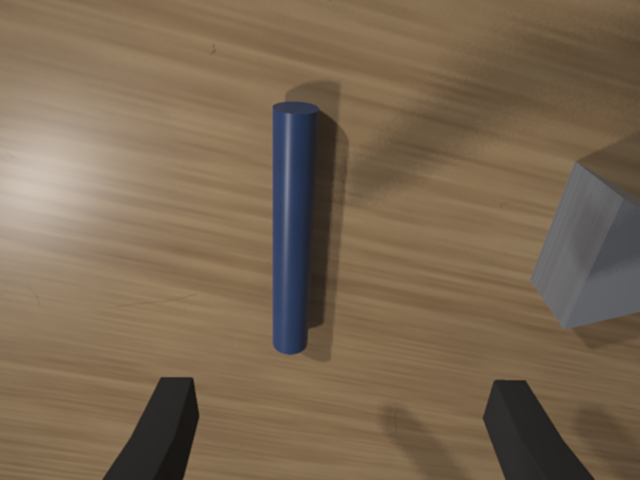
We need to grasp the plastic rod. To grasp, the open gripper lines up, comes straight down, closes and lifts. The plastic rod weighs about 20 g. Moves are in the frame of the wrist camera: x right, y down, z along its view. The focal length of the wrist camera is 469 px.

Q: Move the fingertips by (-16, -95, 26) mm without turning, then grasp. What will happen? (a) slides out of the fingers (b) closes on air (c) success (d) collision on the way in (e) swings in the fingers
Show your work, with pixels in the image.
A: Open fingertips: (169, 96) and (414, 101)
Their height above the table: 5 mm
Way in: clear.
The fingers overlap it by 11 mm from their tips.
Width at the pads: 15 mm
Once gripped, the pads press on it head-on.
Weight: about 20 g
Center of mass: (292, 242), 52 mm horizontally from the middle of where it's gripped
The pads can hold that.
Answer: c

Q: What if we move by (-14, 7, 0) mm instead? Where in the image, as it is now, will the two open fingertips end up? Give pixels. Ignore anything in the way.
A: (148, 422) and (439, 424)

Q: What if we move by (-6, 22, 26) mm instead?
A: (198, 435) and (442, 436)

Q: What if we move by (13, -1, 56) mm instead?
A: (264, 349) and (470, 351)

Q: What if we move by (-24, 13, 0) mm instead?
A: (113, 442) and (406, 444)

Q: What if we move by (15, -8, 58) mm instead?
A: (270, 330) and (474, 332)

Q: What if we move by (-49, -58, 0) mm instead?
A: (26, 196) and (319, 201)
